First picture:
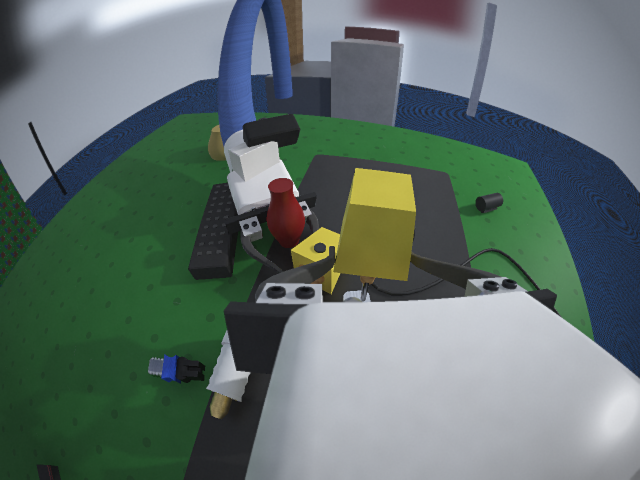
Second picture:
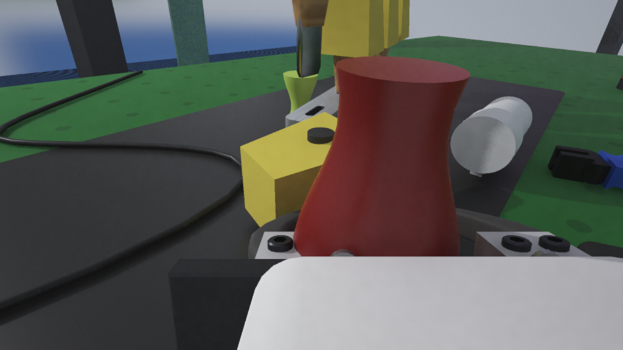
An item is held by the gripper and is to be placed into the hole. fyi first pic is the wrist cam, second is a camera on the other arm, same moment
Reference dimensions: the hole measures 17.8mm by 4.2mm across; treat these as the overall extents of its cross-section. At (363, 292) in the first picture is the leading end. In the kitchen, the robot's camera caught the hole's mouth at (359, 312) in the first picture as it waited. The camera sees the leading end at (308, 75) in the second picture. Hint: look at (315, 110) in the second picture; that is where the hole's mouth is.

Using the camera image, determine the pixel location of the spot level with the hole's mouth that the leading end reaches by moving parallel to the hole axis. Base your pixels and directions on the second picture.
(307, 113)

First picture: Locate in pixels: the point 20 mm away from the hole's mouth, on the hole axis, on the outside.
(362, 299)

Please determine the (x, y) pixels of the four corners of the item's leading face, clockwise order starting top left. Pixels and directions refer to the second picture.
(297, 77), (314, 72), (319, 73), (302, 77)

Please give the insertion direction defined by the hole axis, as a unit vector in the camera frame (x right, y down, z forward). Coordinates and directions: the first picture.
[0.00, 0.67, 0.74]

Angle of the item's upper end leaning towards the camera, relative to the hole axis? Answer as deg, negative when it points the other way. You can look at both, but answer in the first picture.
0

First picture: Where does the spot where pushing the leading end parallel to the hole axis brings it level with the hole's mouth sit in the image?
(360, 305)

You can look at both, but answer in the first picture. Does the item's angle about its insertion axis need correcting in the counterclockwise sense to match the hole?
Yes.

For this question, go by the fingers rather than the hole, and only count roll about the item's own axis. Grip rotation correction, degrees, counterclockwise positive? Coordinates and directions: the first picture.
+9°

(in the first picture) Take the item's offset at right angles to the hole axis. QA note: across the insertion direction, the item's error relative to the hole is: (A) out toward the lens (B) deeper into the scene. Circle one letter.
B

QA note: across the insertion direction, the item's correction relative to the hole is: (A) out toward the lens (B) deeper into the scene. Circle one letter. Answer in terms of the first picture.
A

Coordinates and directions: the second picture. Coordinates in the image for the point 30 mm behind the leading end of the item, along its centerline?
(310, 6)
